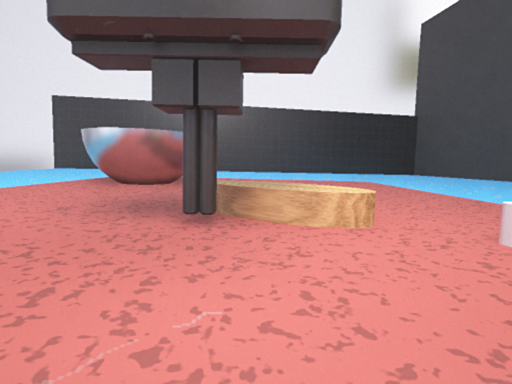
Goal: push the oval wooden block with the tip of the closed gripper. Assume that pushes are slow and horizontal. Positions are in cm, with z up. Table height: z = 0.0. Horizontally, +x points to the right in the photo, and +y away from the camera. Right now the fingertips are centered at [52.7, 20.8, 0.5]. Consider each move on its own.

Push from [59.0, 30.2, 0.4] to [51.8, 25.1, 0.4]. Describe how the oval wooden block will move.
It slides, and turns counterclockwise by about 30° (seen from above).

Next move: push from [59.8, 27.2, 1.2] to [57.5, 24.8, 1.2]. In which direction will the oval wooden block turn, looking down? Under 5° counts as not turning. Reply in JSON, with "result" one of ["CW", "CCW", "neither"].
{"result": "neither"}

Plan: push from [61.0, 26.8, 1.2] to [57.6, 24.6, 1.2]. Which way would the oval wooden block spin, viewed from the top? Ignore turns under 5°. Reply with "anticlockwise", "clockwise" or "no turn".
no turn

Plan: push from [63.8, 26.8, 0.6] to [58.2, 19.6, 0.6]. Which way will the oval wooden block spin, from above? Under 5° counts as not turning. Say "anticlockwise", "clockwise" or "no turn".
clockwise

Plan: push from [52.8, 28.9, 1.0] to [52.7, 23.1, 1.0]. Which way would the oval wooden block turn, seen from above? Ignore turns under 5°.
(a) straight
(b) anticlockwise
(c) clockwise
b

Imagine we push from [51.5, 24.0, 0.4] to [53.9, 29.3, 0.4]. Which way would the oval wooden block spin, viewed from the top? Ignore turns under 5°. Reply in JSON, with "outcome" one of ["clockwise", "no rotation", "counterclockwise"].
{"outcome": "clockwise"}

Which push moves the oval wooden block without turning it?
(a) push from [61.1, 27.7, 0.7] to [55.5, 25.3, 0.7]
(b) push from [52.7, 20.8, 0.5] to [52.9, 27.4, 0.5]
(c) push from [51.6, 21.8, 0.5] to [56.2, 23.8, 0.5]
(c)

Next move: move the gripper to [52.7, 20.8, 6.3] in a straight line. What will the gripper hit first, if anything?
Nothing
